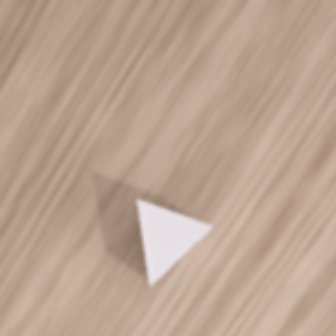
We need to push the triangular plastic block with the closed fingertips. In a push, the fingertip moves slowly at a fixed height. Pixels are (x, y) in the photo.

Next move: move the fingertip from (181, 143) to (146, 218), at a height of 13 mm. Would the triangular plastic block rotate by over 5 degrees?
Yes
